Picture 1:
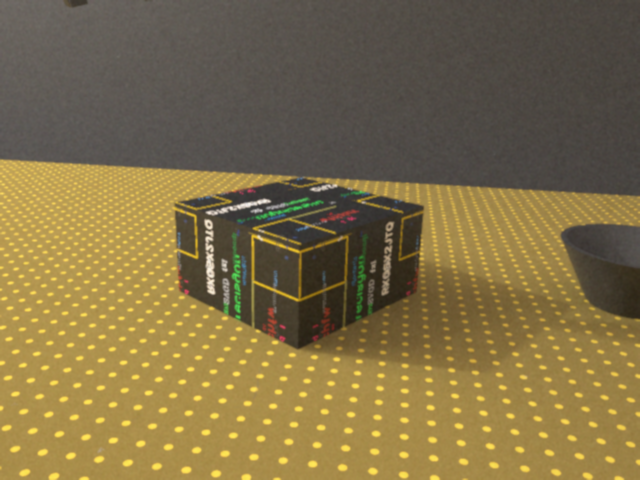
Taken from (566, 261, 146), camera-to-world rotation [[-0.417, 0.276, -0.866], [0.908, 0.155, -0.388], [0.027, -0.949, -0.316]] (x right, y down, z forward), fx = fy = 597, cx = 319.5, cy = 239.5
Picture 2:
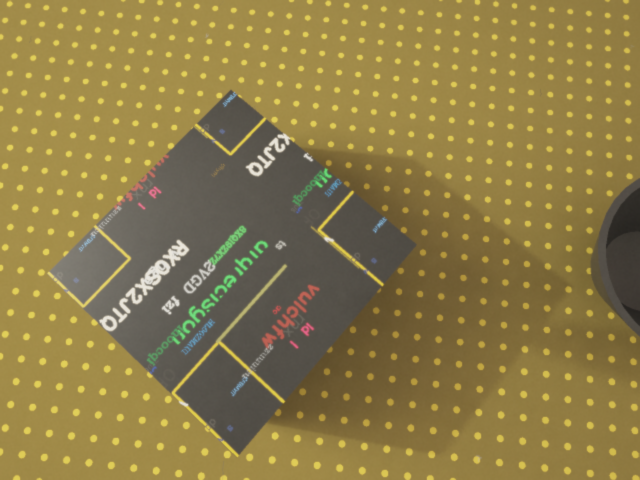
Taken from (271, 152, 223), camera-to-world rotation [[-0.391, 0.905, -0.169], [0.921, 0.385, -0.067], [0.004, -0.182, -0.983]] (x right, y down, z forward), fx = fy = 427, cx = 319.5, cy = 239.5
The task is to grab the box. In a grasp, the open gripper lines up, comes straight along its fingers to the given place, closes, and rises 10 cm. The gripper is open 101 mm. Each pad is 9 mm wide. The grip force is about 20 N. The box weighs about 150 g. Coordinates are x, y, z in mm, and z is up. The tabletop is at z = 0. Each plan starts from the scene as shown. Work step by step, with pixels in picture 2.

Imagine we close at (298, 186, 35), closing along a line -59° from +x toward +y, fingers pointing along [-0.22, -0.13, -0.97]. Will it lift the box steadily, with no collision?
Open fingertips: (247, 430) and (486, 393)
Their height above the table: 35 mm
Way in: a finger hits the box at (236, 457).
Answer: No.

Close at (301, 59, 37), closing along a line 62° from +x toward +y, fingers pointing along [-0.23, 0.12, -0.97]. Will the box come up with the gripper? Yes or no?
Open fingertips: (29, 209) and (159, 394)
Their height above the table: 37 mm
Way in: clear.
The fingers overlap it by 18 mm from their tips.
They meet a corner or a slope.
That's too steep for friction to hold.
Answer: No
